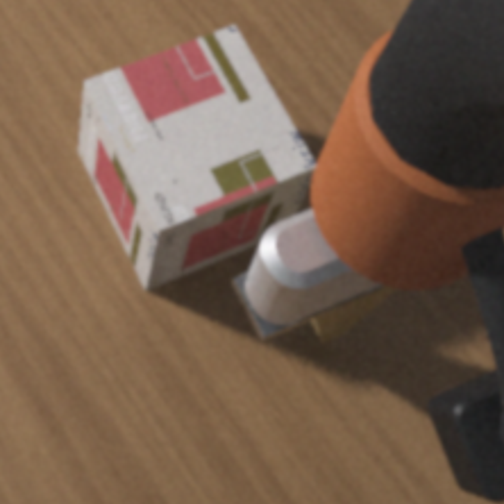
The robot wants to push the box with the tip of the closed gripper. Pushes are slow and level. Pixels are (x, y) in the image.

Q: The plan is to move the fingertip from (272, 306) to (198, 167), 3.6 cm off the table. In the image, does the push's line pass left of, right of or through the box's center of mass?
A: Through it

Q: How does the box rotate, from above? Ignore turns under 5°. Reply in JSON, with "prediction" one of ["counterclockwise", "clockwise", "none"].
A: {"prediction": "none"}
